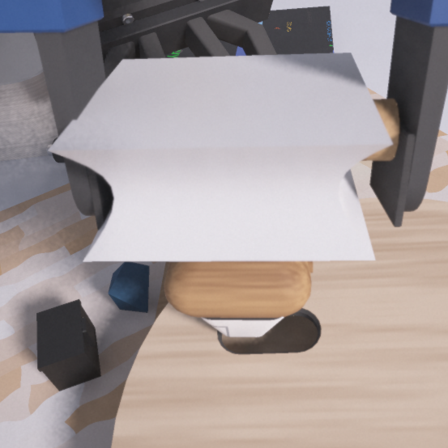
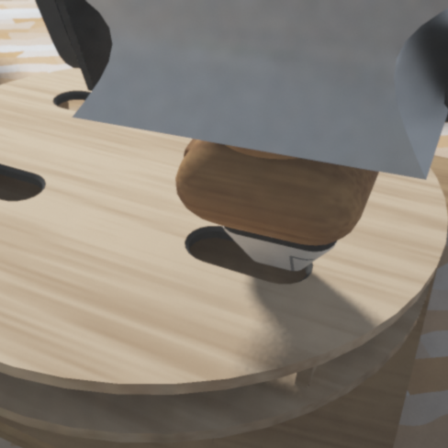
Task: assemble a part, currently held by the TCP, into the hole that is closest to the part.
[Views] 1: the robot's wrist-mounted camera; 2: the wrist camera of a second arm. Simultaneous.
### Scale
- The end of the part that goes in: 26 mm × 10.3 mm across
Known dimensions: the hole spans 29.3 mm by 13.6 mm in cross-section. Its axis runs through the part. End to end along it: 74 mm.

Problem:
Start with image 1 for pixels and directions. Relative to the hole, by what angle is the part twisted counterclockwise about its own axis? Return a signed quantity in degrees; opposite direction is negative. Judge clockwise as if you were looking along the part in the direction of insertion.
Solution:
-0.4
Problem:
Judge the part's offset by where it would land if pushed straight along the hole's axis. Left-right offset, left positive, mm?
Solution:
7.3 mm
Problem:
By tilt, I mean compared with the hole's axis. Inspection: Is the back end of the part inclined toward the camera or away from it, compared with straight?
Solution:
The back end is inclined 8.6° away from the camera.
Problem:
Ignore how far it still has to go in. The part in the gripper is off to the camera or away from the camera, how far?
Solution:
Away from the camera, 1.0 mm.
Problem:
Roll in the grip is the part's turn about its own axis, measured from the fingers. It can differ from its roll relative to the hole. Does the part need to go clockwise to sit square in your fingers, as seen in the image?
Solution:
No
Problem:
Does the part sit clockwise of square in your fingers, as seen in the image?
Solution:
Yes
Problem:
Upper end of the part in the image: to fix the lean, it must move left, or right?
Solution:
left
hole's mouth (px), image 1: [268, 330]
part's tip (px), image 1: [243, 330]
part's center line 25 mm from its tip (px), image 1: [239, 267]
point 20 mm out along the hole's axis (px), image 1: [262, 290]
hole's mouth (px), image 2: [247, 253]
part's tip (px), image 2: [277, 258]
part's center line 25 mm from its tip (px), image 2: [279, 173]
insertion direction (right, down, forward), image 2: [0.00, 0.78, 0.63]
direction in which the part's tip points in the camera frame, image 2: [0.13, 0.69, 0.71]
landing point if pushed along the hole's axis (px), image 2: [277, 261]
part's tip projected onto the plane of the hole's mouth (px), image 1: [244, 331]
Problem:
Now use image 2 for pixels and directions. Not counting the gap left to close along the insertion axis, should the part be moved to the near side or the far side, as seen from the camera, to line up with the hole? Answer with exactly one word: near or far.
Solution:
far
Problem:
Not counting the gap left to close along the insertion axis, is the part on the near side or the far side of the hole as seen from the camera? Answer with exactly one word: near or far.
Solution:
near
